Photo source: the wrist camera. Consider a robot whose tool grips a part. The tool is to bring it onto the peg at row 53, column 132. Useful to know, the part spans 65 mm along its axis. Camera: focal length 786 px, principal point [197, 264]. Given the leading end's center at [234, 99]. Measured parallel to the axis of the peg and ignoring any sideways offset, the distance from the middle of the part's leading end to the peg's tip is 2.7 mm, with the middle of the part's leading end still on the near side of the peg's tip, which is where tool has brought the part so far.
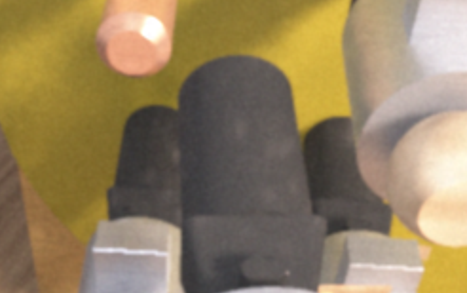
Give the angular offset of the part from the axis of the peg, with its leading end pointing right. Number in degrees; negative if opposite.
-6
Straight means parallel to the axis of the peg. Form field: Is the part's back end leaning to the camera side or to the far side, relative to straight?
The back end leans 6° to the far side.
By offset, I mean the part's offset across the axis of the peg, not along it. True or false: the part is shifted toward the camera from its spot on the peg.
False
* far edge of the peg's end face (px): [131, 74]
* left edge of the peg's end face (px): [107, 50]
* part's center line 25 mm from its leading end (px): [251, 272]
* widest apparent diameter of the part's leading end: 115 px
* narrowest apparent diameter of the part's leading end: 86 px
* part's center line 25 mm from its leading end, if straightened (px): [230, 253]
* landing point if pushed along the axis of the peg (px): [235, 85]
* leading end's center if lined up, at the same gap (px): [129, 66]
